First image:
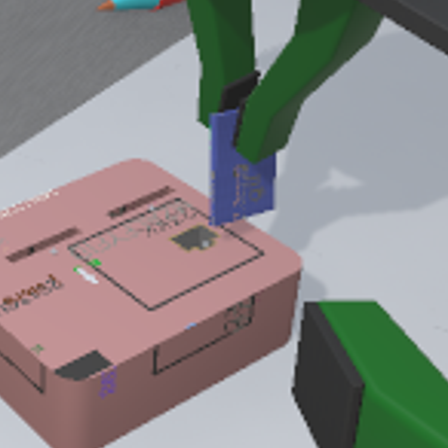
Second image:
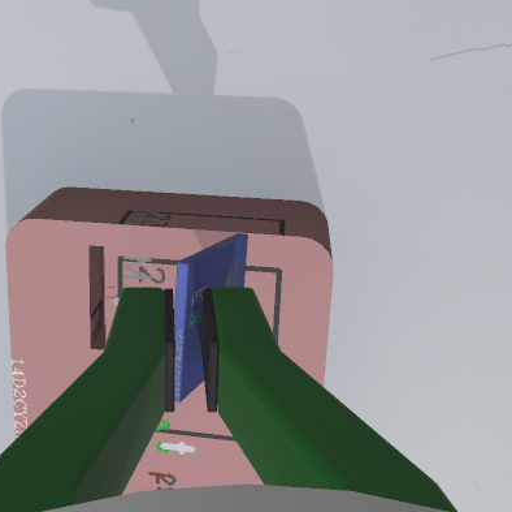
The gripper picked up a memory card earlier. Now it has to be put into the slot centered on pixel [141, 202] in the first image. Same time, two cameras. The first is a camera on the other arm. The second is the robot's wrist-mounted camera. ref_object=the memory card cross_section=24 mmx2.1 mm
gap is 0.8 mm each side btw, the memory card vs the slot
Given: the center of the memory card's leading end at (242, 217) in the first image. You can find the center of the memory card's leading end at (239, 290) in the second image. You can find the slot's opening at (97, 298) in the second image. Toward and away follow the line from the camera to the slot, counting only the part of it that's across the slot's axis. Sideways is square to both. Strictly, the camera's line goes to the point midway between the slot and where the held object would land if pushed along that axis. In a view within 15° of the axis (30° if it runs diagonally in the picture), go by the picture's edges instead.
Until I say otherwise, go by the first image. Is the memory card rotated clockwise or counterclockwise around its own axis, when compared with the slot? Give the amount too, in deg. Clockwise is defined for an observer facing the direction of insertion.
0°
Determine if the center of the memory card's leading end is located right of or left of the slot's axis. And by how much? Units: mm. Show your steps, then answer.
Leading end at (242, 217), slot at (141, 202)
Gap along the axis ≈ 8.9 mm
Pushed straight in, it lands at (239, 242)
Its miss has a component of 101.5 px right
Scale that way ≈ 3.43 px/mm
Offset = 101.5 / 3.43 = 29.6 mm
Answer: 29.6 mm right
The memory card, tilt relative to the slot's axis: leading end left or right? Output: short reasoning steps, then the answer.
Leading end at (242, 217)
10 mm back along its center line: (243, 184)
If it were straight, that would be at (246, 188)
The difference has a component of 3.0 px left
At about 3.66 px/mm, that's 3.0 / 3.66 = 0.8 mm
Its back end leans asin(0.8 / 10) = 5° that way, so its leading end points right
Answer: Right
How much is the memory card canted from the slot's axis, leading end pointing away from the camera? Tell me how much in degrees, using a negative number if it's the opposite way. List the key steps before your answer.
If it were straight, the memory card would be seen about 56° from end-on
It's seen about 72° from end-on
Its back end leans 72 - 56 = 16° away from the camera, so its leading end points toward the camera
Answer: -16
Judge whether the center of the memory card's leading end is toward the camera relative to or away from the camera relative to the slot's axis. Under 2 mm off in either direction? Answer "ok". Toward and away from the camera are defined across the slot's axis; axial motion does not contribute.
Toward
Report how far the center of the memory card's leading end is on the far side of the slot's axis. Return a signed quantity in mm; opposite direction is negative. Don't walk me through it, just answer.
-16.2
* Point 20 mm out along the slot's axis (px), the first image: (144, 146)
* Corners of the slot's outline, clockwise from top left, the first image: (104, 213), (168, 185), (176, 191), (112, 218)
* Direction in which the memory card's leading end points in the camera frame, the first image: [0.05, 0.96, 0.27]
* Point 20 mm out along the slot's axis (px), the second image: (72, 338)
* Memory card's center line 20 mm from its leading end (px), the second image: (204, 315)
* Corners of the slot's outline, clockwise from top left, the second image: (88, 245), (104, 246), (105, 350), (90, 348)
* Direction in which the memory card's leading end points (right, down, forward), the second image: [0.42, -0.11, 0.90]
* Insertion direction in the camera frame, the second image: [0.18, -0.28, 0.94]
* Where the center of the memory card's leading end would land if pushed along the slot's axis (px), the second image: (242, 274)
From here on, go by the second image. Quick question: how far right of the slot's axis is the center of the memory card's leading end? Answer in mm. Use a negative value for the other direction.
27.5
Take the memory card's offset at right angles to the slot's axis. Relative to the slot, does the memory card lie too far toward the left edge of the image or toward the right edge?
It lies too far toward the right edge.
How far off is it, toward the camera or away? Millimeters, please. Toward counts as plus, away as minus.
+19.6 mm
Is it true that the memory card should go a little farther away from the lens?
Yes
